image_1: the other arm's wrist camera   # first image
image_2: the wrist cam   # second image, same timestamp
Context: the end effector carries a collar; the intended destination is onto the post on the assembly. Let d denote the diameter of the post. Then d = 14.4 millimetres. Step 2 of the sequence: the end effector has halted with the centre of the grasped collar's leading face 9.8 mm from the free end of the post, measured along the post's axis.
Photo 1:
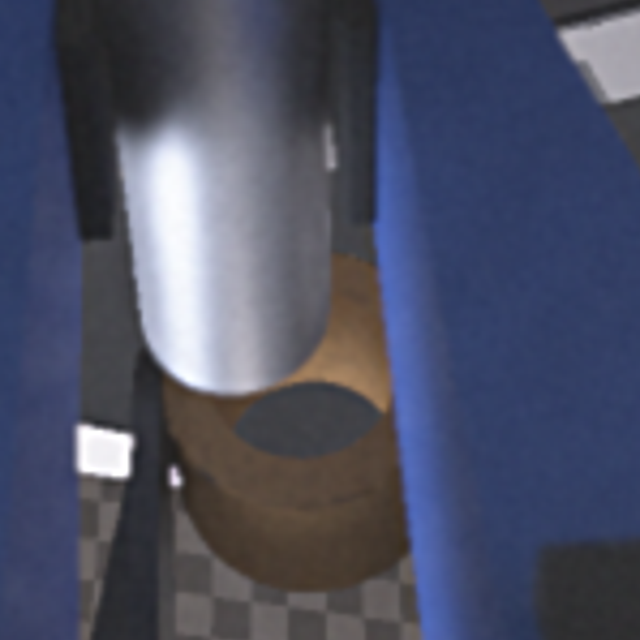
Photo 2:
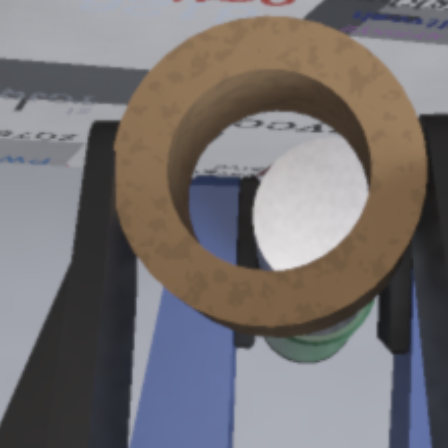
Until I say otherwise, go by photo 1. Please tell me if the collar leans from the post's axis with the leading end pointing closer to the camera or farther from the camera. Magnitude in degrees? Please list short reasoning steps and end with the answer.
Leading end at [302, 370]
10 mm back along its center line: [309, 432]
If it were straight, that would be at [303, 432]
The difference has a component of 0.2 px farther from the camera
At about 11.1 px/mm, that's 0.2 / 11.1 = 0.0 mm
Its rear end leans asin(0.0 / 10) = 0° that way
=> 0°
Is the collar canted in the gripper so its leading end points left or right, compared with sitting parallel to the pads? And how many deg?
3° left
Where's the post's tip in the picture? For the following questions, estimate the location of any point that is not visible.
[235, 307]
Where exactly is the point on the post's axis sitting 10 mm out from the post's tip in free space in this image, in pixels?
[240, 374]
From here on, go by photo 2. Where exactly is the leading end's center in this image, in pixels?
[278, 199]
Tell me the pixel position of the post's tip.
[333, 216]
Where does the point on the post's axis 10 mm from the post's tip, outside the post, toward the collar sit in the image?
[337, 199]
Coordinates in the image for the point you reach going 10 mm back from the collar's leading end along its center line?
[272, 179]
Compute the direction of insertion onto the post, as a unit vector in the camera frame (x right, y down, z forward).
[-0.02, 0.13, 0.99]
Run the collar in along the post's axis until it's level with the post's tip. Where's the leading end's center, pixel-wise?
[278, 215]
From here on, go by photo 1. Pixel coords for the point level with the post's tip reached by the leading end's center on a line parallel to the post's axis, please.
[300, 304]
